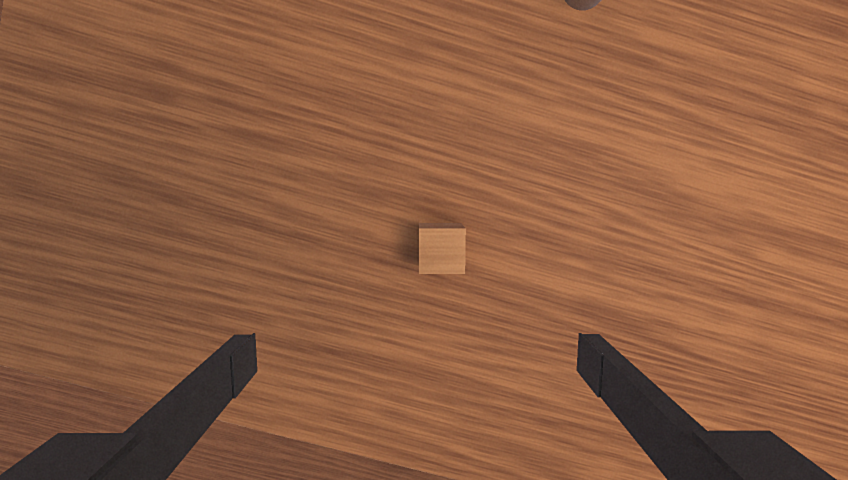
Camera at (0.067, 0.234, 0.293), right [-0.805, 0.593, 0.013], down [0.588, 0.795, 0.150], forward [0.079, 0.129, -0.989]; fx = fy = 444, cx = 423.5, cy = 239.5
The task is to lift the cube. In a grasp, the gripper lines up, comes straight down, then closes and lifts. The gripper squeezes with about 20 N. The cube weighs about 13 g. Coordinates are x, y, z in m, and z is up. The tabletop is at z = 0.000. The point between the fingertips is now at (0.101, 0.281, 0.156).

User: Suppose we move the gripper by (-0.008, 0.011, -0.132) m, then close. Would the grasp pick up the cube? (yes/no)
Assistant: yes

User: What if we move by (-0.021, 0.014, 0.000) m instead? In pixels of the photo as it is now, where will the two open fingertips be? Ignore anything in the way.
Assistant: (333, 348) and (653, 347)

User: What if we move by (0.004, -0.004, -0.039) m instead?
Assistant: (277, 311) and (530, 311)

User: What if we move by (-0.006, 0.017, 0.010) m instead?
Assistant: (296, 394) and (635, 393)

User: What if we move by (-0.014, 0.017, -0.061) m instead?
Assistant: (351, 309) and (575, 309)

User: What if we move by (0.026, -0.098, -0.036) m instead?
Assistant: (72, 156) and (347, 157)

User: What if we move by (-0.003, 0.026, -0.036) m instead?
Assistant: (334, 362) and (587, 362)

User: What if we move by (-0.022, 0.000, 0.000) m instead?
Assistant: (310, 313) and (634, 312)
